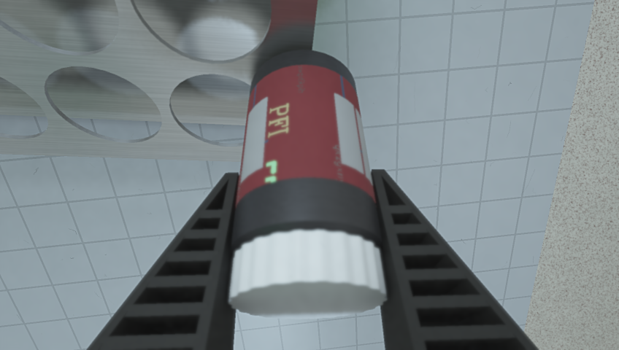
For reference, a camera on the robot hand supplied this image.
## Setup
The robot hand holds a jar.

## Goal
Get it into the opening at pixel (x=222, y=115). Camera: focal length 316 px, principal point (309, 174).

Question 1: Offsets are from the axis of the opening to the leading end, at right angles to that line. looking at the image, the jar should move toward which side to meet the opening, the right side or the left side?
the left side

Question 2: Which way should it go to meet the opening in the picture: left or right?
Left

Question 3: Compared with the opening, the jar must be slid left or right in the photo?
Left

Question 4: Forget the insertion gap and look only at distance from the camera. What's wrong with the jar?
Too close to the camera.

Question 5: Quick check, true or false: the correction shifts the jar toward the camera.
False
